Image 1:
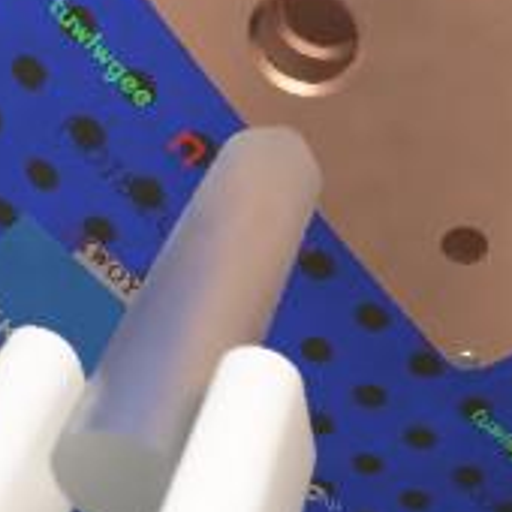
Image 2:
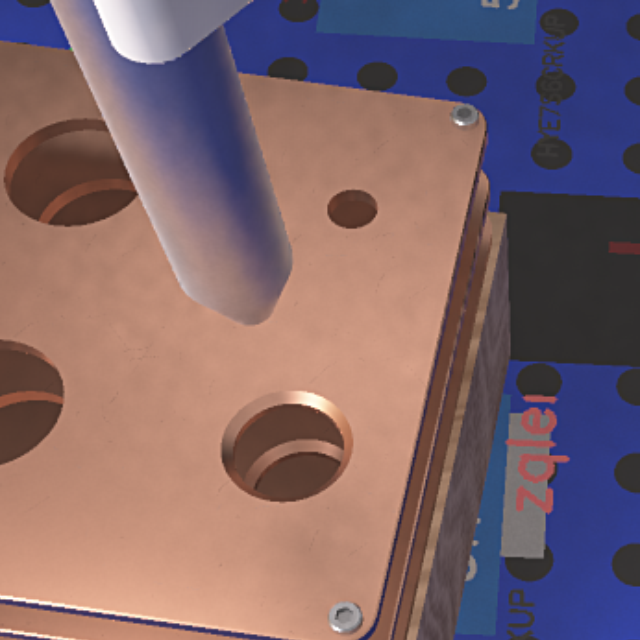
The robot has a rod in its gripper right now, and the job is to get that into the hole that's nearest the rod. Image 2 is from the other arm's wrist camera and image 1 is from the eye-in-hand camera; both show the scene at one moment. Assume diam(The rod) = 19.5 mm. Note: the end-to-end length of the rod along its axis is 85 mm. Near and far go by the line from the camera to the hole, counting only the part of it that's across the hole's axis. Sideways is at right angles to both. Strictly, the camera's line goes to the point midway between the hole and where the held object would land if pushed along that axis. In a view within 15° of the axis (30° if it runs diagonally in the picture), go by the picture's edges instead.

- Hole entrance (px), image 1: x=306, y=41
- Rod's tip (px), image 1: x=284, y=144
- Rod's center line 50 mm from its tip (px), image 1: x=203, y=311
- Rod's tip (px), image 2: x=251, y=306
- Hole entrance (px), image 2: x=287, y=445
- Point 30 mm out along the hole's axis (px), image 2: x=255, y=353
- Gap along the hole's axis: 3.60 cm
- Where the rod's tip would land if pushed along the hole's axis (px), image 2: x=289, y=422
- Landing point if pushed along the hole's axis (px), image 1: x=323, y=59
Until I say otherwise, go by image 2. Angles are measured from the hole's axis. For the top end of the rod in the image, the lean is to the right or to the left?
left
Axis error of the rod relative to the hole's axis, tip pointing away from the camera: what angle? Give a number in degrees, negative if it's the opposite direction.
1.4
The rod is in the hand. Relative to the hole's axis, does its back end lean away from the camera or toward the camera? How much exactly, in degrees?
Toward, 1.4 degrees
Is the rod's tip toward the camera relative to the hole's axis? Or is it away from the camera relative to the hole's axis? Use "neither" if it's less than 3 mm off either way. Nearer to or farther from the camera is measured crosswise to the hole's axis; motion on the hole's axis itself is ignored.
Away
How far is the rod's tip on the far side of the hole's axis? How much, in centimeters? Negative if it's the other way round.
0.51
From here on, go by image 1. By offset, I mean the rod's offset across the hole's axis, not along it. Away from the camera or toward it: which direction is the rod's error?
Away from the camera.
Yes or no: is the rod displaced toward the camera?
No
